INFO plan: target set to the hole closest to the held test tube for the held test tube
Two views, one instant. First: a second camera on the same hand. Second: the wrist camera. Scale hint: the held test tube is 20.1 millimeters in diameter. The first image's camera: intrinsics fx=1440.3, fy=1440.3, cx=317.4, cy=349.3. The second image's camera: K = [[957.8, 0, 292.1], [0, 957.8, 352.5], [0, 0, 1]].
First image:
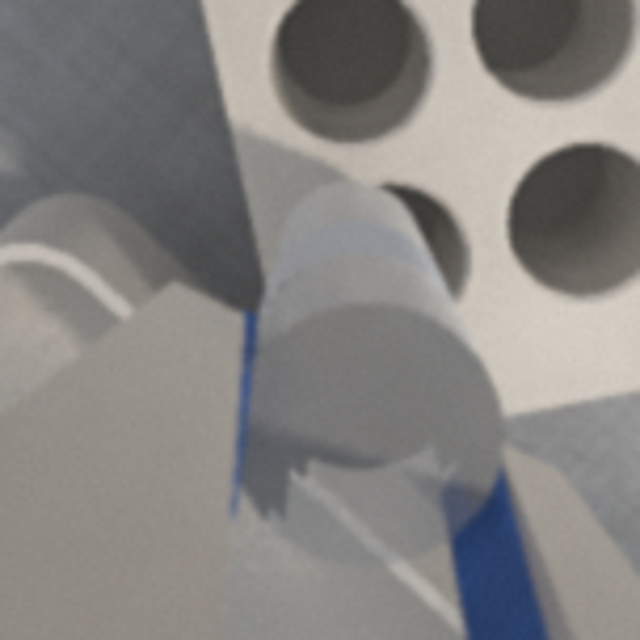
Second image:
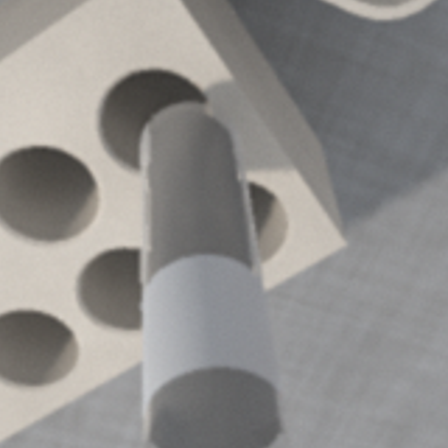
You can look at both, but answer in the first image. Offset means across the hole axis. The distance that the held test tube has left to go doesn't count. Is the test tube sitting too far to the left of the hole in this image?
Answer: Yes

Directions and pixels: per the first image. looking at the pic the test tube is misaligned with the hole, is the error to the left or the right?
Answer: to the left

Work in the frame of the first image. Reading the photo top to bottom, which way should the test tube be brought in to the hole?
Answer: Toward the bottom

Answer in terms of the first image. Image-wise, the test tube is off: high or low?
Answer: High

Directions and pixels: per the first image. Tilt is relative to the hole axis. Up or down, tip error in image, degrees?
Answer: Down 5°
